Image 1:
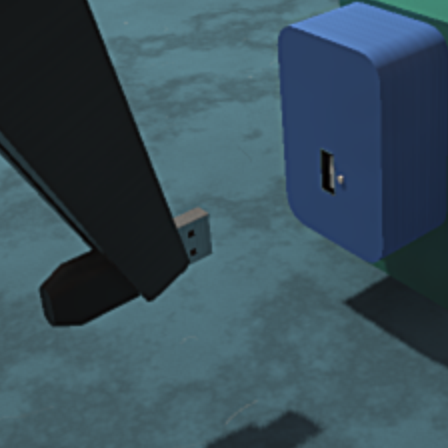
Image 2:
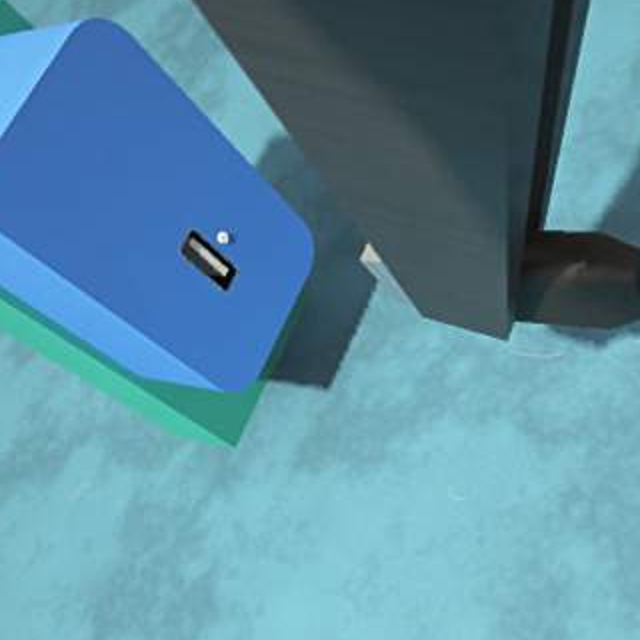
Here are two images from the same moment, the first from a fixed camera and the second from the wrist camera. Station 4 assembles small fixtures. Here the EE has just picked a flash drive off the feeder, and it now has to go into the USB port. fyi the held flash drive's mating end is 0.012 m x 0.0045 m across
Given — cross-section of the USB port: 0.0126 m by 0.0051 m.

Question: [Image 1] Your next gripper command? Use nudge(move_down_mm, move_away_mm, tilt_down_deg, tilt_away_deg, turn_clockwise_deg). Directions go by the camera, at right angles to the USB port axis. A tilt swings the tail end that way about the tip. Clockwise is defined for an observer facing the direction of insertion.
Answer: nudge(0.0, 0.0, 0, 0, 0)
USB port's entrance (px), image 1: (327, 172)
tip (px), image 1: (205, 230)
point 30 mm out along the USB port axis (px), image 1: (240, 213)
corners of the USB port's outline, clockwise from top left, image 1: (320, 148), (333, 155), (334, 195), (322, 188)
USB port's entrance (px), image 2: (209, 261)
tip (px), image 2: (384, 271)
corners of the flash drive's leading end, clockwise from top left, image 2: (370, 235), (408, 281), (398, 304), (358, 260)
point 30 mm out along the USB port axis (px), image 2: (332, 268)
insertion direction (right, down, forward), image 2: [-0.84, -0.14, 0.52]
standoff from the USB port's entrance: 40.8 mm
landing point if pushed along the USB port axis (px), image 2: (209, 261)
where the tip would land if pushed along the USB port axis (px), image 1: (327, 172)
